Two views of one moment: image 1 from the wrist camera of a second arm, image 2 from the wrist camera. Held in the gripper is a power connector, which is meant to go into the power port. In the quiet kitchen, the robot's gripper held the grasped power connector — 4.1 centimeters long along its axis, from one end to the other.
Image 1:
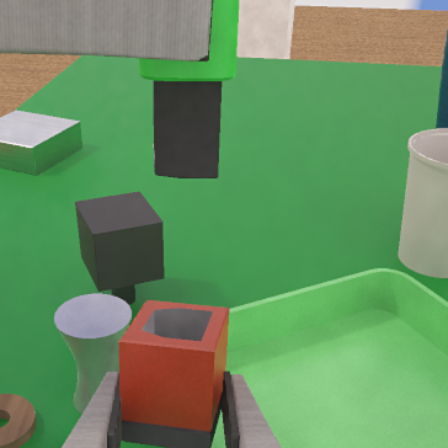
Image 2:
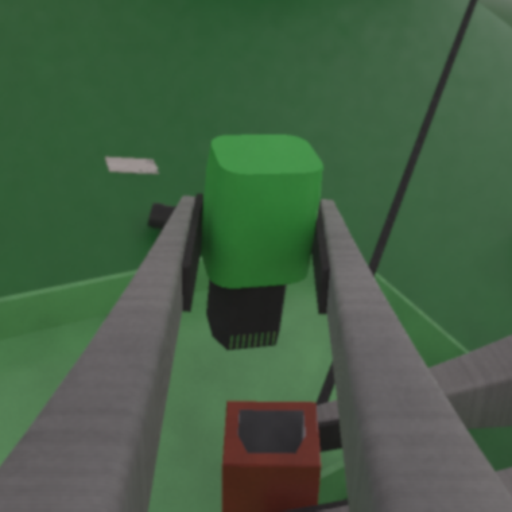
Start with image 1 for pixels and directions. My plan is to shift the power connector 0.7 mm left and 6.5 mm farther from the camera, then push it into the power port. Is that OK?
No. That move goes the wrong way. Swing the power connector's back end 4.4° farther from the camera, pivoting on its leading end. Turn it 14.6° clockwise, as seen from its back end. Shift the power connector 0.7 mm left and 6.5 mm closer to the camera. Then guide it straight in.
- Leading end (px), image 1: [184, 168]
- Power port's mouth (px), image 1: [177, 322]
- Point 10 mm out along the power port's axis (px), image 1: [178, 276]
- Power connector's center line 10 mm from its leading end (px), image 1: [185, 114]
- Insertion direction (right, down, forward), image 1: [-0.03, 0.91, 0.42]
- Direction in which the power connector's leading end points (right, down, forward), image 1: [-0.02, 0.87, 0.49]
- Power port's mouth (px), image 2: [271, 431]
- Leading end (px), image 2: [245, 330]
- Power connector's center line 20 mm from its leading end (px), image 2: [254, 250]
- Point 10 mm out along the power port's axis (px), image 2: [273, 398]
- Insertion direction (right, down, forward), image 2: [-0.04, 0.90, 0.43]
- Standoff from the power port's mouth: 29.9 mm
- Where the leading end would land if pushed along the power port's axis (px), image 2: [243, 432]
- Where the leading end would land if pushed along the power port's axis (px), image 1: [181, 310]
